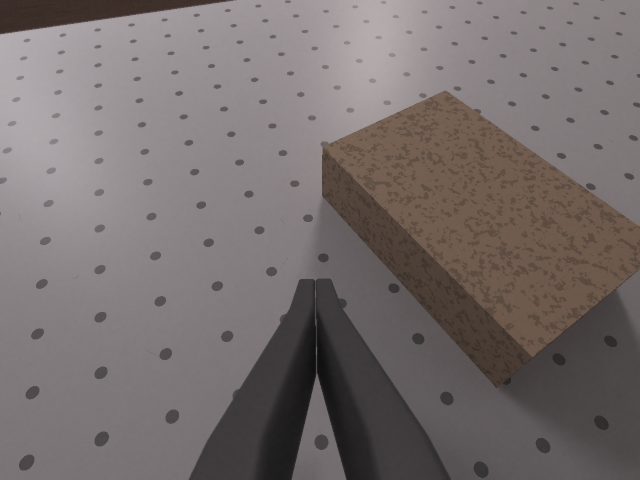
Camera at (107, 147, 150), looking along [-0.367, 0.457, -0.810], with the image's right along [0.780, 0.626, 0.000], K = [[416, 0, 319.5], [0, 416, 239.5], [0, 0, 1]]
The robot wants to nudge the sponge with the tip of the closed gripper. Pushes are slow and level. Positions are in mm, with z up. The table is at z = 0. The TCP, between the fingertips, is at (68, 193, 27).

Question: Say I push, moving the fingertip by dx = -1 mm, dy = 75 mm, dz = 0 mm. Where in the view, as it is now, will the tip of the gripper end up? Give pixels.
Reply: (429, 179)

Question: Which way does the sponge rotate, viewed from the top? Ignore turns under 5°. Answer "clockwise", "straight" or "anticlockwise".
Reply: clockwise

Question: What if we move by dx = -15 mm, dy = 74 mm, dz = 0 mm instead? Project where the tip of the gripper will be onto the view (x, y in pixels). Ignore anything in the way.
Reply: (399, 165)

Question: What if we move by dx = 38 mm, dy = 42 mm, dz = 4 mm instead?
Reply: (484, 280)

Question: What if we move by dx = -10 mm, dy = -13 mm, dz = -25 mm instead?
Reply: (273, 352)
